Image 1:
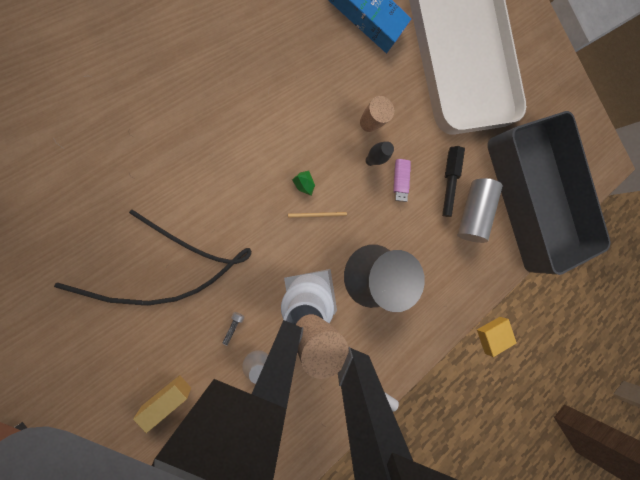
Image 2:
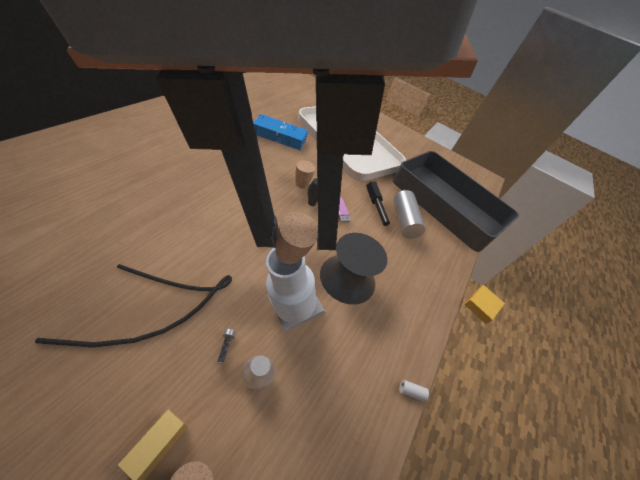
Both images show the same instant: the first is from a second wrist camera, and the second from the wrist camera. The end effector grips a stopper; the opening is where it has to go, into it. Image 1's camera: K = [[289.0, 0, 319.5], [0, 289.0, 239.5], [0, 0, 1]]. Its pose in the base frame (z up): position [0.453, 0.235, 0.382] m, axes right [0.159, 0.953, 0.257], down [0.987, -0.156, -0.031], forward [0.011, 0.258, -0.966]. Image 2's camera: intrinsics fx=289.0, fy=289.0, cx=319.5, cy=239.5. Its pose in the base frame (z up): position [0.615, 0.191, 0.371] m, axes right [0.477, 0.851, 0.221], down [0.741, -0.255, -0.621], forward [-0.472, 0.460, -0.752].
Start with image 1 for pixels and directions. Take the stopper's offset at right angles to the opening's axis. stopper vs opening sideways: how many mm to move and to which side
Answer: 3 mm, left

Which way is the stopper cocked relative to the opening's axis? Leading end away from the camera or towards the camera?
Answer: towards

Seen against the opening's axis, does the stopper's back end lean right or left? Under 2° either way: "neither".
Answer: right

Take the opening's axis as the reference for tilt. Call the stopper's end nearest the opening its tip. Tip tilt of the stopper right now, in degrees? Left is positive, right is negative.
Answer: +17.9°
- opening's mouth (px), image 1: [304, 323]
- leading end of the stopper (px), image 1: [309, 329]
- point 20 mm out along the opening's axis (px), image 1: [303, 333]
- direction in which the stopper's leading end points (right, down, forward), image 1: [-0.30, -0.13, 0.95]
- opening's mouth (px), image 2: [285, 259]
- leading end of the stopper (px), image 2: [288, 252]
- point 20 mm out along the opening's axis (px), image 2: [282, 246]
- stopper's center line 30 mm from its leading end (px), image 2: [299, 231]
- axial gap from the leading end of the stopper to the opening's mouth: 11 mm
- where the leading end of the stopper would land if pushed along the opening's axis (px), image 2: [289, 259]
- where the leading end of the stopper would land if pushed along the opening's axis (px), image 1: [310, 324]
